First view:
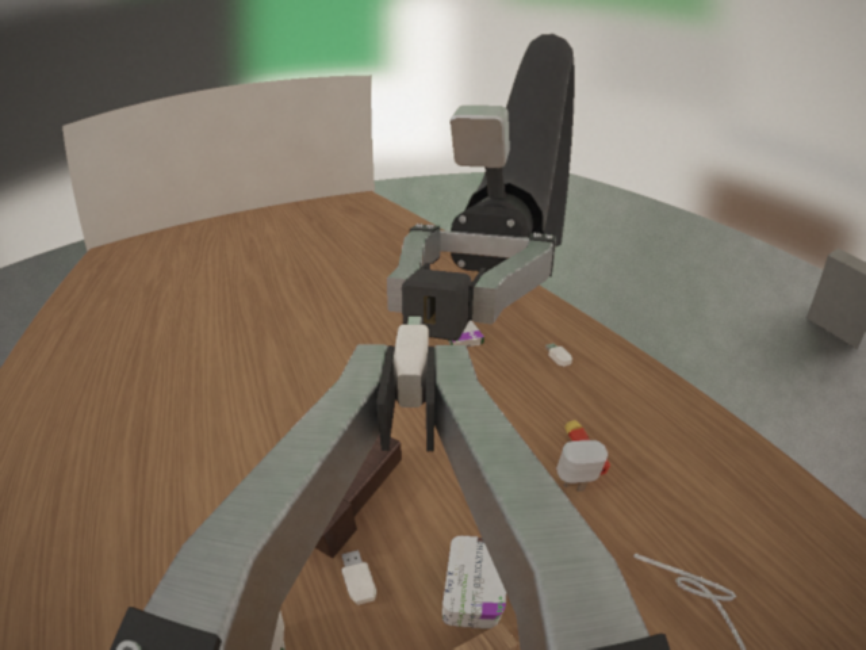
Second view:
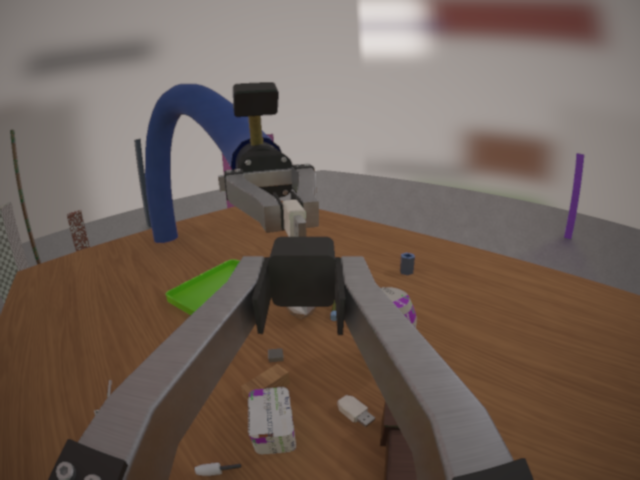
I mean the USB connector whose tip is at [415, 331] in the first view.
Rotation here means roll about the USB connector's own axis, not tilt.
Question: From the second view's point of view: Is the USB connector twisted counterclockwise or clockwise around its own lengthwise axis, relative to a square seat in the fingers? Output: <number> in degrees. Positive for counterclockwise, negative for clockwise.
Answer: 0
